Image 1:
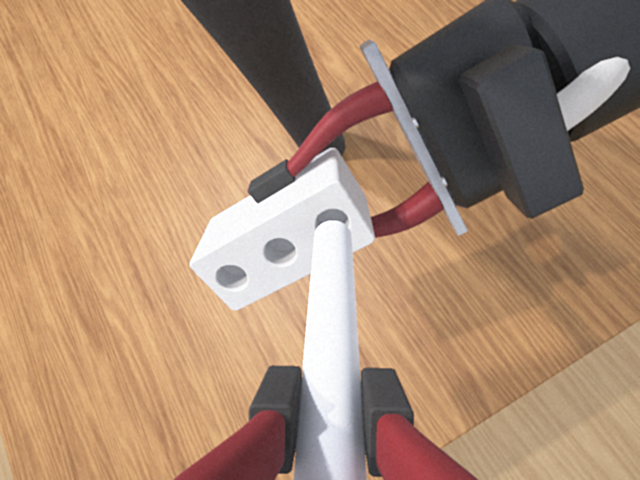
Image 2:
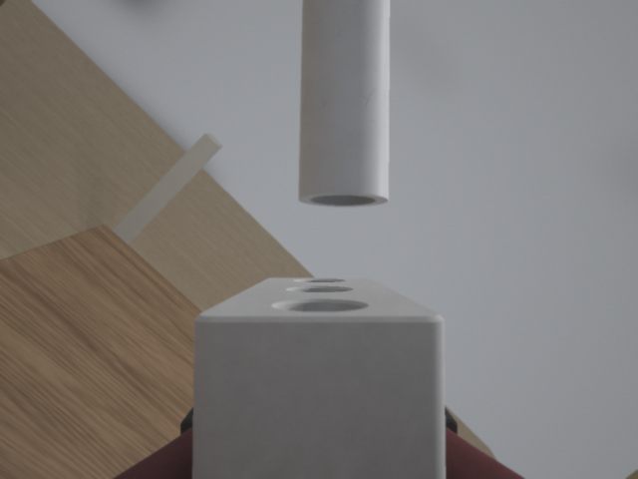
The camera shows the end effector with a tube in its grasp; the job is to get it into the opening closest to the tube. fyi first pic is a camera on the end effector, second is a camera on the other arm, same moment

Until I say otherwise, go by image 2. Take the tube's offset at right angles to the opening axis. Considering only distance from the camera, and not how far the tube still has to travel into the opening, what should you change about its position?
Move it farther from the camera

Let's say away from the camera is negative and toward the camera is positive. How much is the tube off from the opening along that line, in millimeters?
+2.0 mm

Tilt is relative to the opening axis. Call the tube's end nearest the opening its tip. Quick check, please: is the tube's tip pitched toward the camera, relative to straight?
Yes

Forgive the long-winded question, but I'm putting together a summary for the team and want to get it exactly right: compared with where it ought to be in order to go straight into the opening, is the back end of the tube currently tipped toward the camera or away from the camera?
Away
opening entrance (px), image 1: (332, 224)
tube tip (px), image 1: (333, 236)
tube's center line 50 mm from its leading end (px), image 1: (332, 318)
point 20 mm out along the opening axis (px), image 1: (333, 247)
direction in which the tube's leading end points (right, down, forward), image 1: [0.04, -0.53, 0.85]
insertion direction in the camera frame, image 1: [0.00, -0.53, 0.85]
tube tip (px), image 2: (342, 200)
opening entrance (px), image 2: (320, 304)
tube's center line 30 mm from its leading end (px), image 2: (345, 36)
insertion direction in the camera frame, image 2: [0.00, 1.00, -0.03]
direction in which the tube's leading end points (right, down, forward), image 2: [-0.02, 1.00, -0.06]
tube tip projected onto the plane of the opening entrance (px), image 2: (343, 306)
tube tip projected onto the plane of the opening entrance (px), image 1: (332, 216)
